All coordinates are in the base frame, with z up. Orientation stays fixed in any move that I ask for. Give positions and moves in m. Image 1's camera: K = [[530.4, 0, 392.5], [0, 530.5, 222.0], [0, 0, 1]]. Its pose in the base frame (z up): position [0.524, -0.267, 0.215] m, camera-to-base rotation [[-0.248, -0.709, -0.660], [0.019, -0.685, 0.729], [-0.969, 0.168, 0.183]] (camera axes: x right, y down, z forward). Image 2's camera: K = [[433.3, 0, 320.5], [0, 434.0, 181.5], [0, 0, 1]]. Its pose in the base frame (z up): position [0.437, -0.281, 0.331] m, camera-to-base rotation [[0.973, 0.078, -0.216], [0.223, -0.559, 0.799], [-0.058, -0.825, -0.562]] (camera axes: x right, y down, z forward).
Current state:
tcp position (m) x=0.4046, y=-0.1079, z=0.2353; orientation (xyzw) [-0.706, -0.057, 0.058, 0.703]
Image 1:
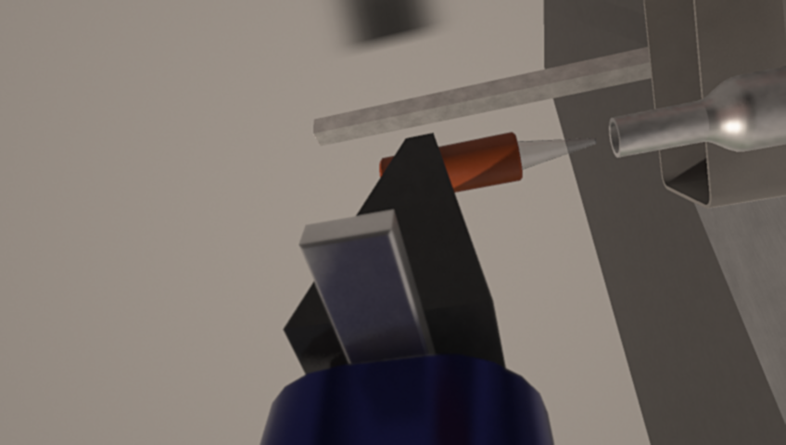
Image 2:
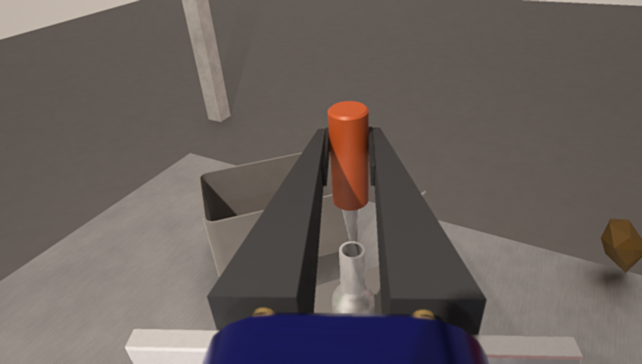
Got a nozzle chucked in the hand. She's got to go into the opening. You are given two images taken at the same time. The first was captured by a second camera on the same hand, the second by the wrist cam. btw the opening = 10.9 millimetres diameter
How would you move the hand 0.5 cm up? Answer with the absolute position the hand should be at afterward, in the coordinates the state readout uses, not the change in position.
x=0.4046, y=-0.1079, z=0.2403

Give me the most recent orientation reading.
[-0.706, -0.057, 0.058, 0.703]
